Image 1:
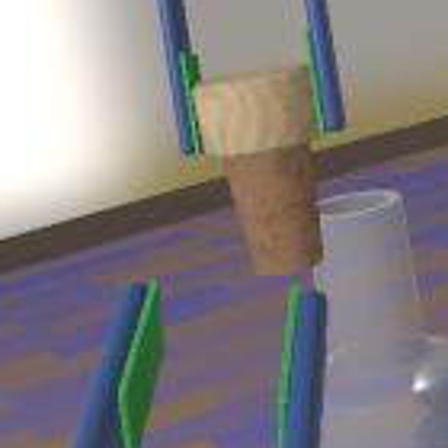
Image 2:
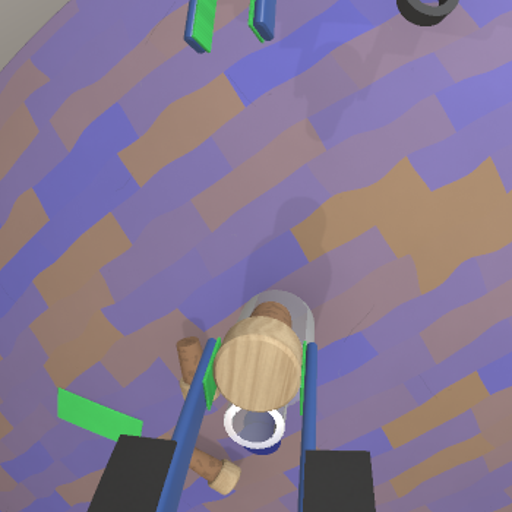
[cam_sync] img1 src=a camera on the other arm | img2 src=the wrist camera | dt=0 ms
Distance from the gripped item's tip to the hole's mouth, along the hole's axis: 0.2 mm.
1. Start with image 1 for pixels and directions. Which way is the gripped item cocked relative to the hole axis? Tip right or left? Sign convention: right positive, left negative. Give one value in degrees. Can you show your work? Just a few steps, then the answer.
Tip at (289, 264)
30 mm back along its center line: (259, 113)
If it were straight, that would be at (259, 113)
The difference has a component of 0.0 px right
At about 5.28 px/mm, that's 0.0 / 5.28 = 0.0 mm
Its tail end leans asin(0.0 / 30) = 0° that way
=> 0

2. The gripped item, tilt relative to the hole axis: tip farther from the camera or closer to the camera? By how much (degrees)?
0 deg

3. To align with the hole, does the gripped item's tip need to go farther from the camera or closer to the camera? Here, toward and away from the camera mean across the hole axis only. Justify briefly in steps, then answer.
Image 1: tip at (289, 264), hole at (351, 204)
Image 2: tip at (271, 320), hole at (253, 425)
Let g be the gap along the axis, d the offset away from image 1's camera, and s the offset to the right in image 1
s ≈ -15.2 mm
In image 1 it looks -9.2 mm out along the axis: 0.98 g + 0.22 d + 0.01 s = -9.2
In image 2 it looks -35.2 mm out along the axis: 0.61 g + 0.73 d + 0.31 s = -35.2
Solving: g = 0.2 mm, d = -41.9 mm
=> farther

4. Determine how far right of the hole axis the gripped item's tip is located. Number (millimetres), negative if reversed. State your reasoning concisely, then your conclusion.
Tip at (289, 264), hole at (351, 204)
Gap along the axis ≈ 0.2 mm
Pushed straight in, it lands at (289, 264)
Its miss has a component of 71.3 px left
Scale that way ≈ 4.67 px/mm
Offset = 71.3 / 4.67 = 15.3 mm
=> -15.3
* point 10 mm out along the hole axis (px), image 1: (343, 162)
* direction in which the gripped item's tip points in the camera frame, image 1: [0.18, 0.96, 0.23]
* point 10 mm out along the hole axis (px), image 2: (250, 441)
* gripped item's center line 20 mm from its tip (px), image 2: (264, 346)
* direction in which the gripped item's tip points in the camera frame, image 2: [0.00, -0.36, 0.93]
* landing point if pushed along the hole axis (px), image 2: (271, 320)
